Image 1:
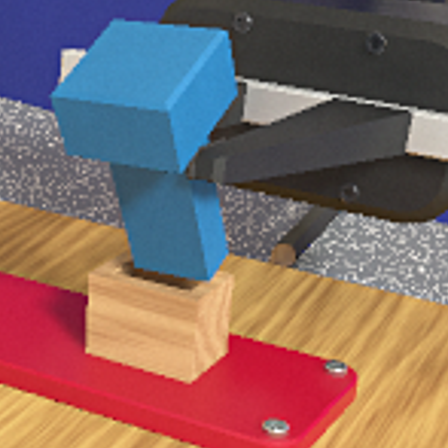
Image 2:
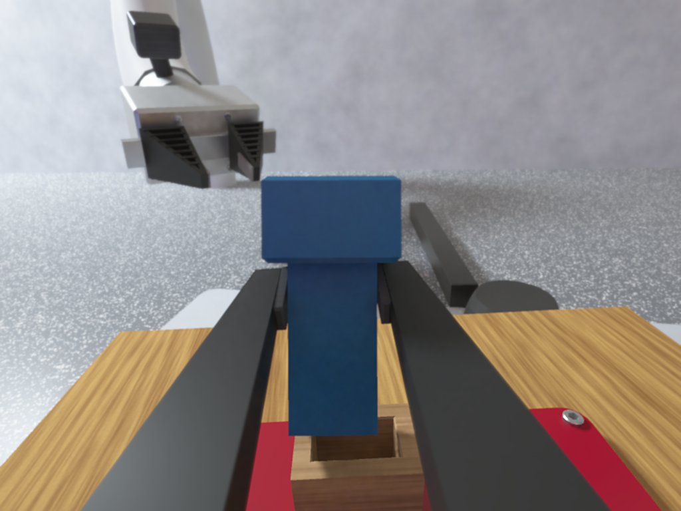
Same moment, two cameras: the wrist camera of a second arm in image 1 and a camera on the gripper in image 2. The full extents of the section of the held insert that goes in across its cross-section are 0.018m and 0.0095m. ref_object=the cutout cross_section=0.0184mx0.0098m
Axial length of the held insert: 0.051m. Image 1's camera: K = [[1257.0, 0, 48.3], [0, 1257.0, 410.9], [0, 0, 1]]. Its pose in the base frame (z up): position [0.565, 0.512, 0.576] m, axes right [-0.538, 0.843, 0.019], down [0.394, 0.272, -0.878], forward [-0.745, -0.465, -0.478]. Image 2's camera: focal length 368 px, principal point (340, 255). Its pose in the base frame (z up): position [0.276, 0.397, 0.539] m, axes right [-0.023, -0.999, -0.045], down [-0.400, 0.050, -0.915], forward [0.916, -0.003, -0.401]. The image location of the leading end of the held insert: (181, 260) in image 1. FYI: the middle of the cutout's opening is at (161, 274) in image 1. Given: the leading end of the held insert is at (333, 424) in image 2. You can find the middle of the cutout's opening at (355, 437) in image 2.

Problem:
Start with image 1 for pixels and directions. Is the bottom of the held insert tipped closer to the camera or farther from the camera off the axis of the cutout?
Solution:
farther
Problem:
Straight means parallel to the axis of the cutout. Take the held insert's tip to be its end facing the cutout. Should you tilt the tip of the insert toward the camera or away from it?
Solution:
toward
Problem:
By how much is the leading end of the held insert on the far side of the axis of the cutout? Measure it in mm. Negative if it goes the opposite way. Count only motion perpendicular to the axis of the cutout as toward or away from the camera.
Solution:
-1.9
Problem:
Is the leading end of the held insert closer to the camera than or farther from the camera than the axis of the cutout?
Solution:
closer
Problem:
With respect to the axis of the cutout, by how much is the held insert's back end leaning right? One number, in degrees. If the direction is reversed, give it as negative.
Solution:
-12.5
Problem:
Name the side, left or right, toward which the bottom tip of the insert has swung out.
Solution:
right
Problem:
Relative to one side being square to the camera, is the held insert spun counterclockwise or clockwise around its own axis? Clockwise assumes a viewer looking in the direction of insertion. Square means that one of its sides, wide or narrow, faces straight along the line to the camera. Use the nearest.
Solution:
clockwise
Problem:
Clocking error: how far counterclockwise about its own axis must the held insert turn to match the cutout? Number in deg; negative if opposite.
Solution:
0.0
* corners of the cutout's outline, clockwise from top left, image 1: (114, 271), (135, 258), (209, 276), (188, 290)
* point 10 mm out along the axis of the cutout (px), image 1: (164, 230)
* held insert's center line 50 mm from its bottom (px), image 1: (138, 62)
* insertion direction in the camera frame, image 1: [-0.02, 0.88, 0.48]
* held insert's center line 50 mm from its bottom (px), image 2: (332, 190)
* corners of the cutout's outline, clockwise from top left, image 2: (314, 421), (393, 417), (400, 455), (312, 460)
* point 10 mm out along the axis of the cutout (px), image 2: (353, 403)
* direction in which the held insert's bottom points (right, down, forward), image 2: [0.01, 1.00, 0.00]
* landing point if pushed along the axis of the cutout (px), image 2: (334, 439)
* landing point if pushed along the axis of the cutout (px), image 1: (180, 278)
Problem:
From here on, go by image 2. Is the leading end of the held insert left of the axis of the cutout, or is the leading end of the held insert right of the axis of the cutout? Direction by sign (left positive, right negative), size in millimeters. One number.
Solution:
4.5
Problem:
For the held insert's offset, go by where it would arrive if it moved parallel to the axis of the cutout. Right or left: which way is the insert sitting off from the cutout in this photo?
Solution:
left
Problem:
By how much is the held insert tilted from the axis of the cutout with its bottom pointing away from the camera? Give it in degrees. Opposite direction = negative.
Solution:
-23.6
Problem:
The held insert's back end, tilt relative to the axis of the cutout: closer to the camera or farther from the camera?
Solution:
farther
